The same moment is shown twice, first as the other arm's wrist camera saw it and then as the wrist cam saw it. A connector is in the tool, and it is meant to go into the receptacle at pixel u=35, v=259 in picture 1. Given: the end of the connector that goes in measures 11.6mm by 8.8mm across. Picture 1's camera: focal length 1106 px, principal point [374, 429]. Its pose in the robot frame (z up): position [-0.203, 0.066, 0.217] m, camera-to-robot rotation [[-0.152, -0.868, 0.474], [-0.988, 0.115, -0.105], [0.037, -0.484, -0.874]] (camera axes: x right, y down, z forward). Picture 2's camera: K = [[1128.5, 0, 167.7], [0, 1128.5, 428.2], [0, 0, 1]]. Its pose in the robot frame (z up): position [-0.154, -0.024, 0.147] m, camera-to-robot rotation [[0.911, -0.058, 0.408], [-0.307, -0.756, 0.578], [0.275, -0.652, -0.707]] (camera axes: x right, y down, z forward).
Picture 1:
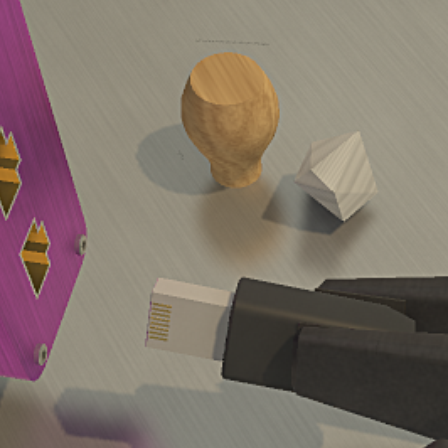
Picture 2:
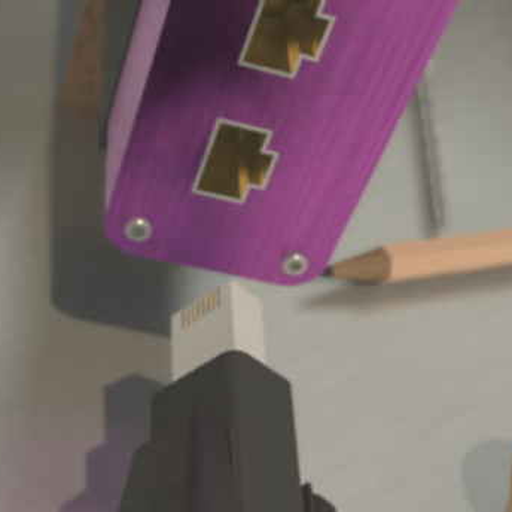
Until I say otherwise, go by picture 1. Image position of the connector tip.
[151, 311]
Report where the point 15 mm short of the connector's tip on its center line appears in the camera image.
[230, 327]
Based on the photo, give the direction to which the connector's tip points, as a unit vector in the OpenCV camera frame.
[-0.98, -0.18, -0.10]
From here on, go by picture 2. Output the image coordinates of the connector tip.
[215, 307]
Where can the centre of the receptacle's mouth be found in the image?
[231, 162]
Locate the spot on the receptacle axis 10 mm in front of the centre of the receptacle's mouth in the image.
[234, 202]
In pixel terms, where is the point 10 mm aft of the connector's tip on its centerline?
[218, 361]
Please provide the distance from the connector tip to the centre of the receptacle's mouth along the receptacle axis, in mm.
19.4
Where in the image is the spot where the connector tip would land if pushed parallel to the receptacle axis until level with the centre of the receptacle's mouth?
[210, 225]
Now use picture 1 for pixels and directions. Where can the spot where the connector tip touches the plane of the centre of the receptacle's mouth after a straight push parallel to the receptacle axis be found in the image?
[51, 296]
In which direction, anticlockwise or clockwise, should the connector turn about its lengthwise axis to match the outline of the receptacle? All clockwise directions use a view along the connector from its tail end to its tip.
anticlockwise
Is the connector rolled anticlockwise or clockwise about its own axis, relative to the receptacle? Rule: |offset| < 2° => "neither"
clockwise
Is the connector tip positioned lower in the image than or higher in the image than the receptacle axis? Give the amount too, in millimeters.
6.3 mm lower
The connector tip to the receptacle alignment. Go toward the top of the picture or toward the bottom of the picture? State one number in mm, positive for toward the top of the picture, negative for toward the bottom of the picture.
6.3
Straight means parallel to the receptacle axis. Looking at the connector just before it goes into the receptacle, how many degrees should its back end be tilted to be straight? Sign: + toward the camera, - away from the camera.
+8°
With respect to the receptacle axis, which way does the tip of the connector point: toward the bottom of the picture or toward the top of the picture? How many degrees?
2° up
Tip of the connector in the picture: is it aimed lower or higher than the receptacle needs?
higher
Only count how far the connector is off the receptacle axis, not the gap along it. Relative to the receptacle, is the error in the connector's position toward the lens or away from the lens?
Away from the lens
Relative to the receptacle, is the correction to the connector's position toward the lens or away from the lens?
Toward the lens
